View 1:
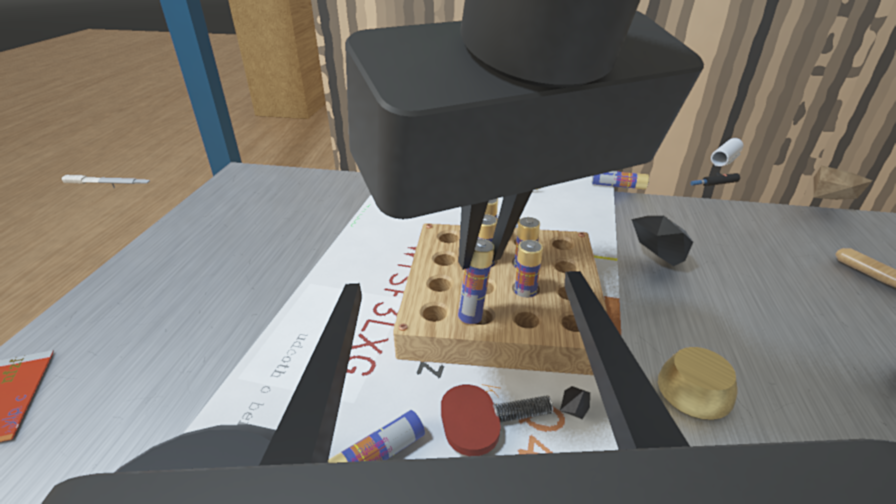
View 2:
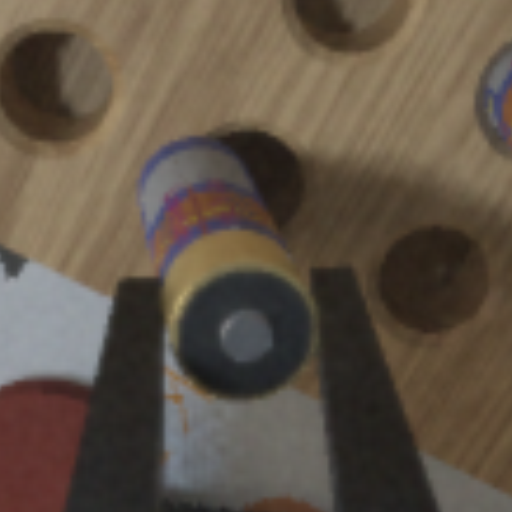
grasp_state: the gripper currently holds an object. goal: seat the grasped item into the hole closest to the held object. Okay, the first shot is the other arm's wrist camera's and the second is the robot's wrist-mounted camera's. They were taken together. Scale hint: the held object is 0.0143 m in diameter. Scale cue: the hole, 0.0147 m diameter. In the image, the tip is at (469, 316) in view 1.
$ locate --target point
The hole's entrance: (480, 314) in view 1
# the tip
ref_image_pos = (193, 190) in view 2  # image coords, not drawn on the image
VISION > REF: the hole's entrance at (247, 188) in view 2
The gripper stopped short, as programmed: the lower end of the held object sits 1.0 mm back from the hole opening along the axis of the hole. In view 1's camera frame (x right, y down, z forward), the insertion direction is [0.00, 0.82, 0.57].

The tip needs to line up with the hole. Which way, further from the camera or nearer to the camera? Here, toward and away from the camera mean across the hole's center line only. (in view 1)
Further
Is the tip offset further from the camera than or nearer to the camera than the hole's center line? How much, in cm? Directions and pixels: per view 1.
Nearer, 0.30 cm
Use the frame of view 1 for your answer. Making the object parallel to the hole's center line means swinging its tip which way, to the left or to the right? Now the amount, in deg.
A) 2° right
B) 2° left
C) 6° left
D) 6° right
D
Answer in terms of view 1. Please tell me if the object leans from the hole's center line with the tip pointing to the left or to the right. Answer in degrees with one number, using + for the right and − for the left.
-6
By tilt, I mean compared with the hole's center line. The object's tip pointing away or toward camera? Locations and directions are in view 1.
toward
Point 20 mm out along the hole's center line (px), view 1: (481, 288)
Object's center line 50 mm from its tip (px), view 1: (481, 245)
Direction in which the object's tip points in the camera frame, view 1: [-0.10, 0.84, 0.54]
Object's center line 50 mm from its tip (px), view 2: (245, 333)
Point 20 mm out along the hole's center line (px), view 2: (252, 235)
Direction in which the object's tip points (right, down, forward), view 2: [-0.10, -0.27, 0.96]
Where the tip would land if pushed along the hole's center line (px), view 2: (194, 188)
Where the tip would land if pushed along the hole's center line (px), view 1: (469, 317)
